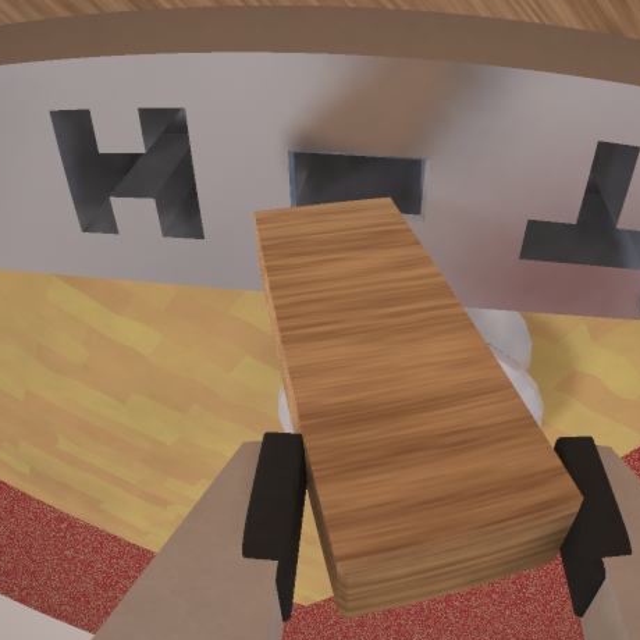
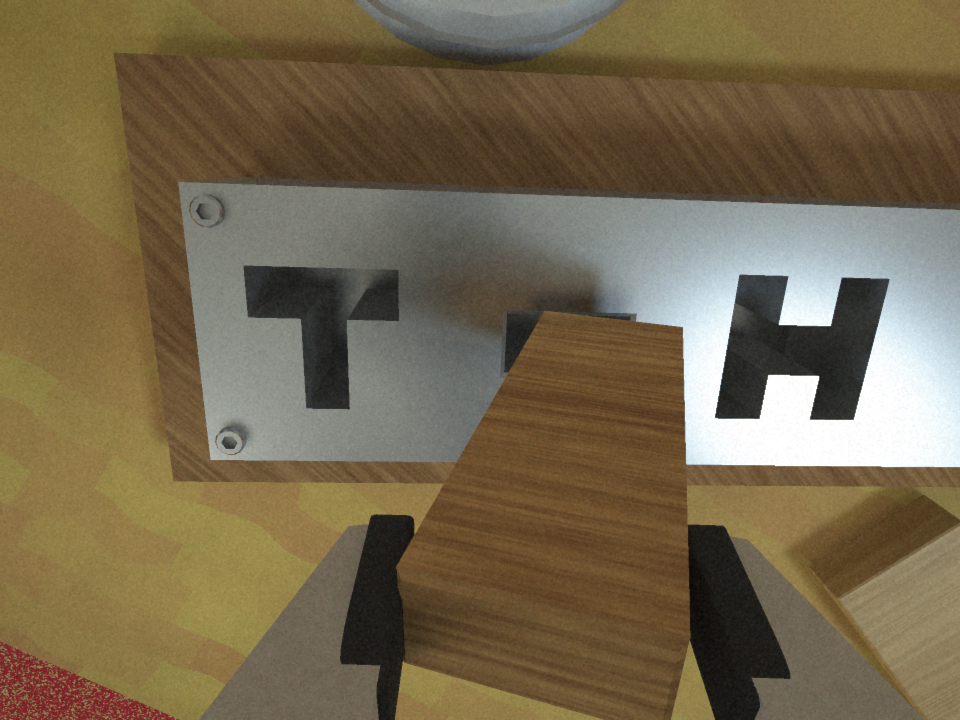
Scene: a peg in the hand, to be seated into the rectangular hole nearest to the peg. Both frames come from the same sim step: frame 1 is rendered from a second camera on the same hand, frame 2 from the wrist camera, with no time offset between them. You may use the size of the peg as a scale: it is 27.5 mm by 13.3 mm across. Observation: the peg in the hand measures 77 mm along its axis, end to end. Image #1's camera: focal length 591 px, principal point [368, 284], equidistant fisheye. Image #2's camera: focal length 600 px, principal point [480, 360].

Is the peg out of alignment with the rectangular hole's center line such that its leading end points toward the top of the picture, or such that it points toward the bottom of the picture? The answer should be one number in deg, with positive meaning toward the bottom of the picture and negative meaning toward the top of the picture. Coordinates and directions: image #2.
-6

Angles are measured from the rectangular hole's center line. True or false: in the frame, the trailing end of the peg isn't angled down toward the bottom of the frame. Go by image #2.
False

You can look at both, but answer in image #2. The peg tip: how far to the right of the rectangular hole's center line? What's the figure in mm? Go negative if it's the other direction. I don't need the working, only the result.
6

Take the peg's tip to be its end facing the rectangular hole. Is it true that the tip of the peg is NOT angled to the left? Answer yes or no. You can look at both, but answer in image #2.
yes

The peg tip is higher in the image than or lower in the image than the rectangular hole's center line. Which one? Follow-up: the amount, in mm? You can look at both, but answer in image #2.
3 mm higher

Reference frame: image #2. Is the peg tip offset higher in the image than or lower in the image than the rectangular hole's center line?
higher

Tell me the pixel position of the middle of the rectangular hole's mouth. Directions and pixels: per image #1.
[358, 186]

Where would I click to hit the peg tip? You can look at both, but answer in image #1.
[323, 231]

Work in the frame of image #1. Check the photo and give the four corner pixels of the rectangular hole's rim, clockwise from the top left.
[292, 154], [425, 162], [420, 217], [295, 208]

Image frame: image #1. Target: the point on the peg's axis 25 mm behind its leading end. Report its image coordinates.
[351, 300]

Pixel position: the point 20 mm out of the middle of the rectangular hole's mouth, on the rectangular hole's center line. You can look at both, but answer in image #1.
[347, 240]

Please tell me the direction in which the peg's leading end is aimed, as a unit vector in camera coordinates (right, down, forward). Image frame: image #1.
[-0.25, -0.54, 0.80]

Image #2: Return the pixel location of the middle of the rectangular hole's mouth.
[567, 346]

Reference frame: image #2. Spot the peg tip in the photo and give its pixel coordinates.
[608, 347]

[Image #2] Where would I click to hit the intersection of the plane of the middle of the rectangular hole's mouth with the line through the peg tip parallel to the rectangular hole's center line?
[594, 331]

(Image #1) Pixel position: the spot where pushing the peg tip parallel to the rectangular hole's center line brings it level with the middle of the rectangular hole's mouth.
[331, 198]
